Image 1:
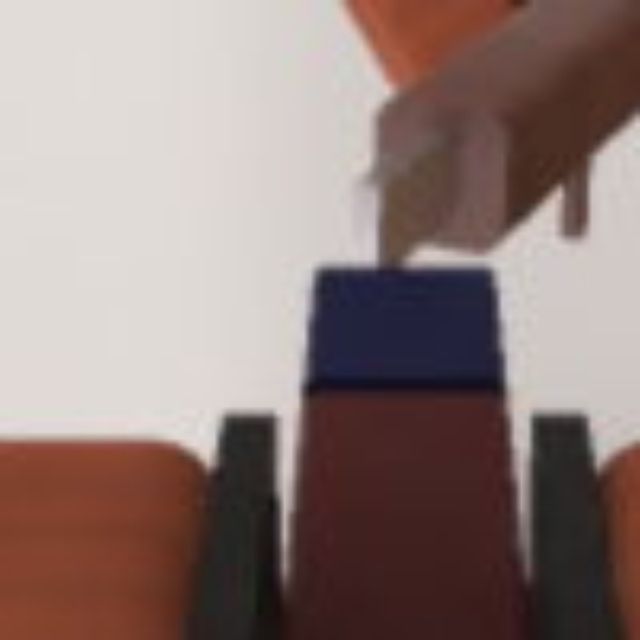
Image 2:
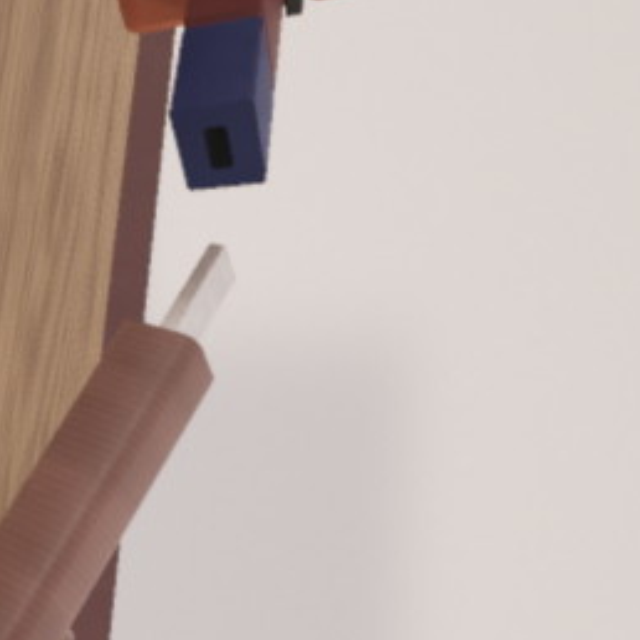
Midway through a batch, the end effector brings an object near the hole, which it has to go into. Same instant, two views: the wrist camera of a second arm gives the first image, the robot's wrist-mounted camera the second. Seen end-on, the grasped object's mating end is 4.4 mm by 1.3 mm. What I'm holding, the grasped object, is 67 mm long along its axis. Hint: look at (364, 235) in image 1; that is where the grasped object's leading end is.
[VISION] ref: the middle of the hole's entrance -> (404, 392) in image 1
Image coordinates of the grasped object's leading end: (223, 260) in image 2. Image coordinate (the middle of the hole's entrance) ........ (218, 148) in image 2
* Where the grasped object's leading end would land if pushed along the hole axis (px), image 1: (358, 364)
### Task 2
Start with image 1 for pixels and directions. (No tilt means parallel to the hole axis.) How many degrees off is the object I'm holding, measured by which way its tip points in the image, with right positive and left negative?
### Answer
-22°
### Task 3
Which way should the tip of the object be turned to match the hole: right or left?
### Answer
Right
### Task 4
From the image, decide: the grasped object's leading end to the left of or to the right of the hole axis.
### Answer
Left
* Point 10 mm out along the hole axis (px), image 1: (404, 287)
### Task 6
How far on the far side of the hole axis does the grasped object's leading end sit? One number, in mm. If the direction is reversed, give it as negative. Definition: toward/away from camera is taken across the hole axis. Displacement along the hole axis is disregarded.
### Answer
-1.0
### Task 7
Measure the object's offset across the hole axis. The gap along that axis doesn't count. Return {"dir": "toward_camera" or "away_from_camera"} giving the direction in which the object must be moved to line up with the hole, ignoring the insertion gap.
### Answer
{"dir": "away_from_camera"}
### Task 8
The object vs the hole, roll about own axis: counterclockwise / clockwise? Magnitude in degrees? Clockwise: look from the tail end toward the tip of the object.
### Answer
Counterclockwise, 3°
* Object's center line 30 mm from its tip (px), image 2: (25, 589)
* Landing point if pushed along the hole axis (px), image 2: (238, 136)
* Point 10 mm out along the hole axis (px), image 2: (206, 240)
